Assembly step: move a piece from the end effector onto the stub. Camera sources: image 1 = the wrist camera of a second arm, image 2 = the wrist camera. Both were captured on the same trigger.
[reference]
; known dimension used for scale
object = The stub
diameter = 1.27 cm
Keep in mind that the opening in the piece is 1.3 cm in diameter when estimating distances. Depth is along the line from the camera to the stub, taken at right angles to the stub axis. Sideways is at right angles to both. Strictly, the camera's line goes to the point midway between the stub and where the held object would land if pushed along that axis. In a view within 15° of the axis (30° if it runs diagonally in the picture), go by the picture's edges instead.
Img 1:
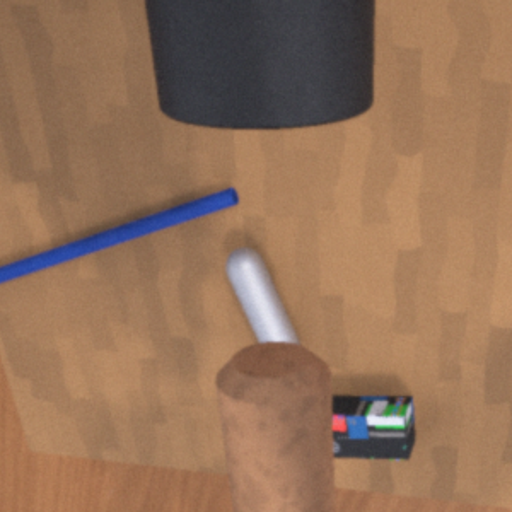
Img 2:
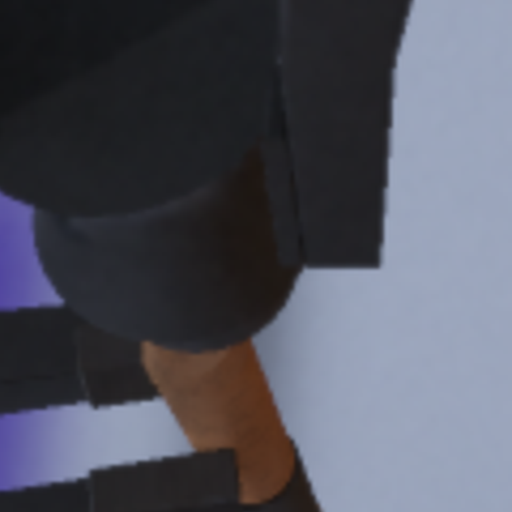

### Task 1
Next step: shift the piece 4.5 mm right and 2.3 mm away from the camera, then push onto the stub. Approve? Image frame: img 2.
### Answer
Not yet. That move goes the wrong way. Shift the piece 4.5 mm left and 2.3 mm away from the camera. Then slide it straight on.
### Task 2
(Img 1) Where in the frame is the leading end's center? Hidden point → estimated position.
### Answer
(267, 106)
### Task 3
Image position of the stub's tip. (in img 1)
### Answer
(272, 358)
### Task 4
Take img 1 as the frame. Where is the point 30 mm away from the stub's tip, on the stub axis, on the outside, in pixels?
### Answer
(244, 36)
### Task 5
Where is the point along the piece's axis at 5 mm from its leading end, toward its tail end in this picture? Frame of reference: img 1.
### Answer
(263, 44)
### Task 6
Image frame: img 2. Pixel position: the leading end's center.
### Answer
(203, 261)
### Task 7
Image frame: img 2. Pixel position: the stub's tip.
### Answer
(192, 339)
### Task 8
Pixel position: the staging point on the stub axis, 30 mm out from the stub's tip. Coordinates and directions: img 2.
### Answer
(142, 236)
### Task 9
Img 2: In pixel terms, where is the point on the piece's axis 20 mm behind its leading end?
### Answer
(167, 178)
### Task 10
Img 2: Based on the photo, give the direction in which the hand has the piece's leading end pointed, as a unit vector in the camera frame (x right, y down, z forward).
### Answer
[0.00, 0.43, 0.90]
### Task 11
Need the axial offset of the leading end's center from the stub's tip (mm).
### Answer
23.8
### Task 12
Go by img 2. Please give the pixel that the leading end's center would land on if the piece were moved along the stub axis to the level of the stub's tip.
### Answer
(235, 340)
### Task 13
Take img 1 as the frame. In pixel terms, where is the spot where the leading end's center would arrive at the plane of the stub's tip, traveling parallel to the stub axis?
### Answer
(284, 338)
